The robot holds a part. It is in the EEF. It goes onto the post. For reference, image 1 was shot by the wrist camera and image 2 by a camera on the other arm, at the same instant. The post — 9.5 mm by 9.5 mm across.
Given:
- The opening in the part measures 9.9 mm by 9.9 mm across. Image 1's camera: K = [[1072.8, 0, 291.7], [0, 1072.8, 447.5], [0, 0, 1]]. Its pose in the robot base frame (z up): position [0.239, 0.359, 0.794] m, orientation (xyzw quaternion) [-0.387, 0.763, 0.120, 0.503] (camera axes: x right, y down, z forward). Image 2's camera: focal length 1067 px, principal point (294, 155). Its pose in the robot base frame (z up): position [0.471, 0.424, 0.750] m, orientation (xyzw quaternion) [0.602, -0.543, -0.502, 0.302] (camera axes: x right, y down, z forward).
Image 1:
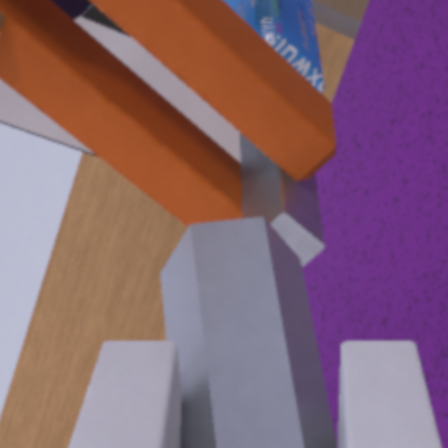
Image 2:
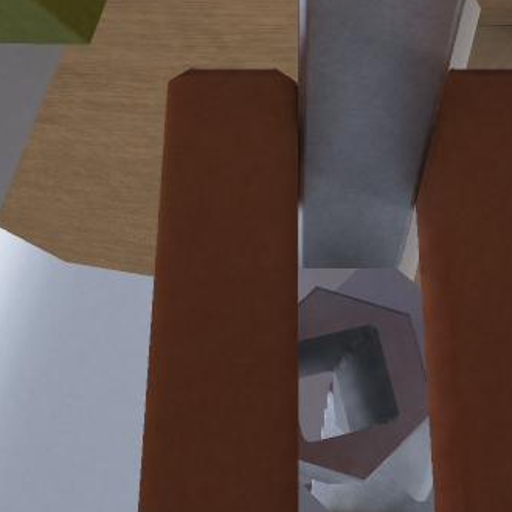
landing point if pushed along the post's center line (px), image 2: (347, 338)
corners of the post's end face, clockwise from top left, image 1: (241, 249), (283, 211), (326, 246), (284, 282)
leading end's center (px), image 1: (230, 264)
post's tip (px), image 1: (284, 247)
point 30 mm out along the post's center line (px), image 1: (294, 375)
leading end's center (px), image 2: (340, 382)
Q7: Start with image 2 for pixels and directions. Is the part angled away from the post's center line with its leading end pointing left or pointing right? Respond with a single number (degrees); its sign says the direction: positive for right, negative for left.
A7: +4.3
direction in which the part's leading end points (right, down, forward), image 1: [-0.14, -0.81, 0.57]
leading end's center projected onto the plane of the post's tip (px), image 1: (229, 207)
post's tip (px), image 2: (348, 220)
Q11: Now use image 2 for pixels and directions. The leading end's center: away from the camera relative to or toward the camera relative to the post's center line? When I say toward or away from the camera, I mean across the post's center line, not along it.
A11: toward
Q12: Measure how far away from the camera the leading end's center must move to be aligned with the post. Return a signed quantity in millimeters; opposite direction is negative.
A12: +11.3
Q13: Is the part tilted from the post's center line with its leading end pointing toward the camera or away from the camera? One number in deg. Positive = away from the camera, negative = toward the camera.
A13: -9.3
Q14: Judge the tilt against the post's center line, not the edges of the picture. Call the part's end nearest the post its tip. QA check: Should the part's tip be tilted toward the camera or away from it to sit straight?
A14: The tip should be tilted 9.3° away from the camera.
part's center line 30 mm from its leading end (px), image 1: (254, 433)
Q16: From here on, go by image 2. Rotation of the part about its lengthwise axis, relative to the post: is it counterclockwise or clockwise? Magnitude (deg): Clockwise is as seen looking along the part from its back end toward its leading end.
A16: clockwise, 13.8 degrees
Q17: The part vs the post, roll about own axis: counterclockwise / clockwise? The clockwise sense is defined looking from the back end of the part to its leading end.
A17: clockwise
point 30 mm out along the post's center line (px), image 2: (336, 321)
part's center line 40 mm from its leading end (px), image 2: (313, 408)
